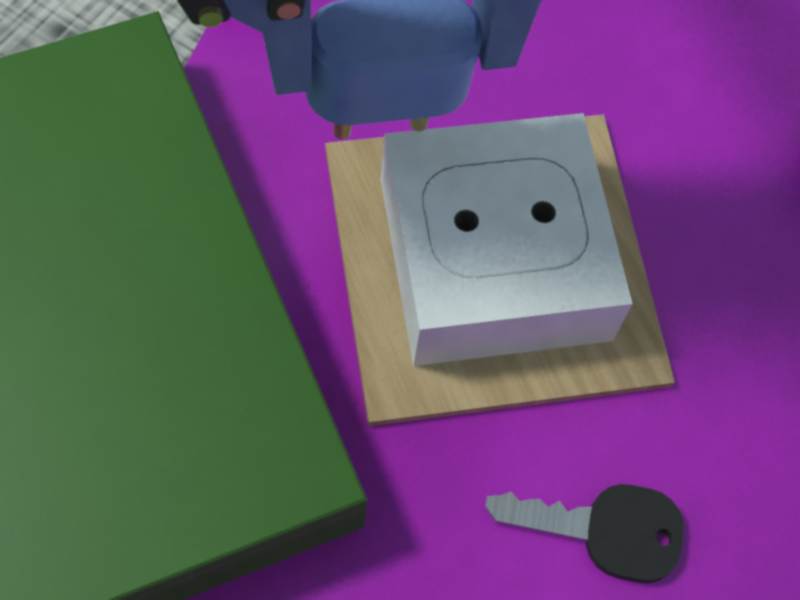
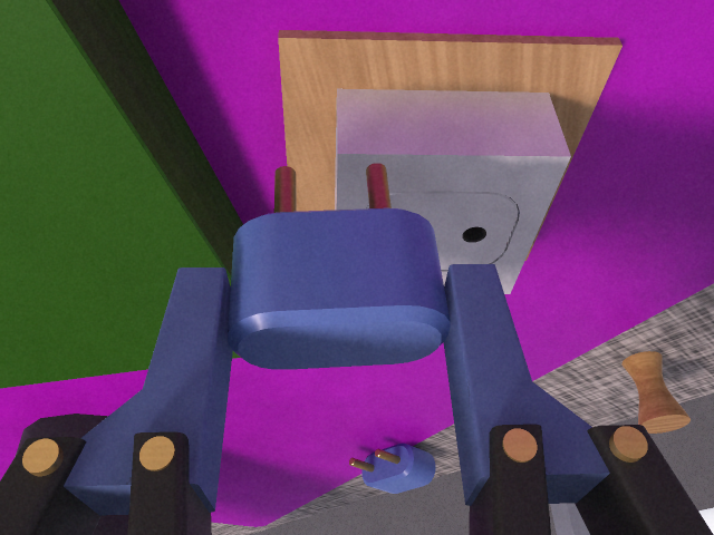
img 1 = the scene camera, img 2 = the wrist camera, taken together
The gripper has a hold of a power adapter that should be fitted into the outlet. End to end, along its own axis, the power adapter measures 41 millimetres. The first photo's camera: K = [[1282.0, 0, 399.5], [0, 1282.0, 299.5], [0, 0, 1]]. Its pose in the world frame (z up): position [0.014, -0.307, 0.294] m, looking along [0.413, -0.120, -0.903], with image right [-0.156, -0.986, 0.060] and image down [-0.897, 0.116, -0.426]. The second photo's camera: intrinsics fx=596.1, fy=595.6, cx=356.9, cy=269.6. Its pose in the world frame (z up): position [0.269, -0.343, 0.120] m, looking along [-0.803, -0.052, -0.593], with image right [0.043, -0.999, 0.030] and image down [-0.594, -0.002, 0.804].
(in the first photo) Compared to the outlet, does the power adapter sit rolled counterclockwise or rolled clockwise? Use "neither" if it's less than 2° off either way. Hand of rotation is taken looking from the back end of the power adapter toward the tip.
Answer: neither
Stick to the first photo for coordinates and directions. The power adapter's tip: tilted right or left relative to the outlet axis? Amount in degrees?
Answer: 3° left
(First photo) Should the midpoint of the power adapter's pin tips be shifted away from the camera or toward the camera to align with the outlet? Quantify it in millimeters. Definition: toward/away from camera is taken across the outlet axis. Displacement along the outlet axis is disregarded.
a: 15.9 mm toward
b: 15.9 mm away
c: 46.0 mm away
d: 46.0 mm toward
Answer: a
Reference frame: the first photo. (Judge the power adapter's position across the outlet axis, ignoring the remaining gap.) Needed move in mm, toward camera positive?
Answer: 15.9 mm
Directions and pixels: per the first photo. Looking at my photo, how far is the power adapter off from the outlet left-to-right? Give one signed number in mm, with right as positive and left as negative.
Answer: -33.4 mm
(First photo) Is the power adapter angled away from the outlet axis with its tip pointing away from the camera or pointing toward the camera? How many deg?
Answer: 1° away
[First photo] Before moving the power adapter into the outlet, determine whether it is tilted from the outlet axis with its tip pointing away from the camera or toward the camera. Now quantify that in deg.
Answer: 1° away
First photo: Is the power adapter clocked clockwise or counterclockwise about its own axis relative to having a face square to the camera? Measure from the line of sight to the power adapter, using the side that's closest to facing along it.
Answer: Counterclockwise
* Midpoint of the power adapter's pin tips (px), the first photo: [380, 128]
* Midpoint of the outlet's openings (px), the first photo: [505, 216]
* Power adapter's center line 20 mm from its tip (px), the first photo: [387, 83]
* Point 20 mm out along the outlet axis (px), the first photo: [517, 173]
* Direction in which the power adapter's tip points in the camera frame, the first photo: [-0.10, 0.40, 0.91]
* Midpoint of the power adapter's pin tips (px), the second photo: [330, 170]
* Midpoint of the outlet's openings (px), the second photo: [436, 234]
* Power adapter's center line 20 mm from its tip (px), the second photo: [335, 246]
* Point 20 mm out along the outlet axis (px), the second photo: [446, 301]
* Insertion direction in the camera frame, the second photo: [-0.03, -0.80, 0.59]
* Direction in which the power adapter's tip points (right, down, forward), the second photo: [-0.07, -0.82, 0.57]
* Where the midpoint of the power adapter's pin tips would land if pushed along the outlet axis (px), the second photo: [330, 157]
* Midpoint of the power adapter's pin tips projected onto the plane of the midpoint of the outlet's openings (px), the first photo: [379, 137]
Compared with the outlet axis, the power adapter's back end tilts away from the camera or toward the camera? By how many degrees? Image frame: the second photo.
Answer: 2° away
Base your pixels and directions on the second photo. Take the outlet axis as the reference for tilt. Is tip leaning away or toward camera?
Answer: toward
